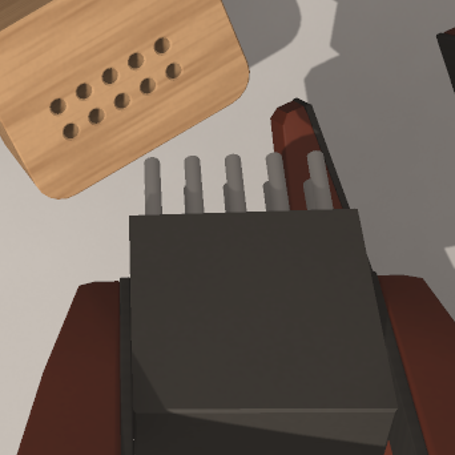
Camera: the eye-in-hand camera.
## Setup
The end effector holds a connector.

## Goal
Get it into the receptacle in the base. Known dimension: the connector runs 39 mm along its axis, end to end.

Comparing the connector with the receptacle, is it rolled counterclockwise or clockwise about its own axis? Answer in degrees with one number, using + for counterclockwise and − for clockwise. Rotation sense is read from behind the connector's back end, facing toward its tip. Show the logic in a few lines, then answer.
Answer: Across its tip, its midline runs from x=144, y=176 to x=320, y=170
Matched to the receptacle, that would run from x=149, y=194 to x=319, y=150
So it's rolled about 19° clockwise
So: -19
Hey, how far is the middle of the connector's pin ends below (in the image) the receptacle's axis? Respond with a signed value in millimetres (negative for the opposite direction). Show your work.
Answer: Tip at x=231, y=173, receptacle at x=117, y=88
Gap along the axis ≈ 48.4 mm
Pushed straight in, it lands at x=112, y=80
Its miss has a component of 8.6 px up in the image
Scale that way ≈ 5.76 px/mm
Offset = 8.6 / 5.76 = 1.5 mm
So: -1.5
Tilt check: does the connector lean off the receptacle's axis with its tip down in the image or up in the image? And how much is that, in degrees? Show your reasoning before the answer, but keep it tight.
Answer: Tip at x=231, y=173
30 mm back along its center line: x=252, y=367
If it were straight, that would be at x=351, y=266
The difference has a component of 112.9 px down in the image
At about 8.36 px/mm, that's 112.9 / 8.36 = 13.5 mm
Its back end leans asin(13.5 / 30) = 27° that way, so its tip points up in the image
So: 27° up
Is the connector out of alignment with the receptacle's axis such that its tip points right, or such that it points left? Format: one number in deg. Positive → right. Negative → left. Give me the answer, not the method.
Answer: 15
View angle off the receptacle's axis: 24°
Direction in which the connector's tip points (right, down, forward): [0.08, -0.76, 0.64]
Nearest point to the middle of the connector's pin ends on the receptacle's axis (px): x=236, y=183
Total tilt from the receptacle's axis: 31°
